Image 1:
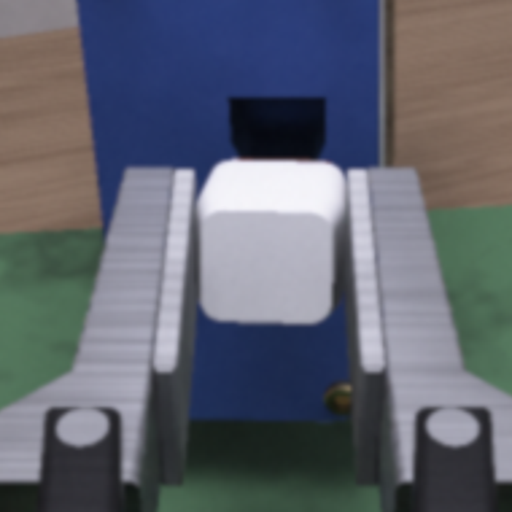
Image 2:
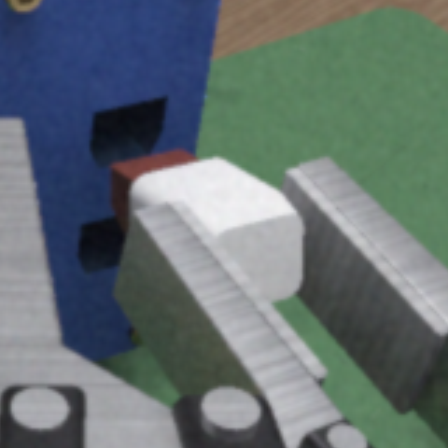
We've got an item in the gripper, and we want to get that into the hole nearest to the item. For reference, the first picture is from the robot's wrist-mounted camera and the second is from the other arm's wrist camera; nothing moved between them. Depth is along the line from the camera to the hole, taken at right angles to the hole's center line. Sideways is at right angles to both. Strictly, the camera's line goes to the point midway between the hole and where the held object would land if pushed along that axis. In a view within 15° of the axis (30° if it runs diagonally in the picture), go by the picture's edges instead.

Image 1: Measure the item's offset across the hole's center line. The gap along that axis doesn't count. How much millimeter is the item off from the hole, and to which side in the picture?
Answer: 1.7 mm to the right
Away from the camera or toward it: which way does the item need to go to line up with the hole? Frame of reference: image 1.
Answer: toward
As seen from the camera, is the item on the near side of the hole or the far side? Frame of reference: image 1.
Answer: far
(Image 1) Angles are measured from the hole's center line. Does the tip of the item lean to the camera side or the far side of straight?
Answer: It leans to the far side, by 17°.
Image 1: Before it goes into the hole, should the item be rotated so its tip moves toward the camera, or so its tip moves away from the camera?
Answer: It should be rotated so its tip moves toward the camera.
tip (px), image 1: x=281, y=200
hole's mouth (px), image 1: x=278, y=134
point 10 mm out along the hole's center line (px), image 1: x=272, y=170
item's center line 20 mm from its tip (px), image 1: x=272, y=240
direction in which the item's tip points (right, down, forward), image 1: [0.06, -0.22, 0.97]
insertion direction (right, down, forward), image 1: [0.07, -0.49, 0.87]
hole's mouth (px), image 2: x=127, y=133
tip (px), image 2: x=145, y=190
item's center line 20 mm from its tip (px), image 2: x=215, y=235
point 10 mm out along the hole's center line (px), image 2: x=158, y=170
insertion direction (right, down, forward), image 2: [-0.39, -0.55, 0.74]
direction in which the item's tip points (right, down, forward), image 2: [-0.39, -0.29, 0.87]
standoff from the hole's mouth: 6.4 mm
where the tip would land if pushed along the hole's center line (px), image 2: x=126, y=166
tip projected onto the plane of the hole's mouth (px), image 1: x=284, y=177
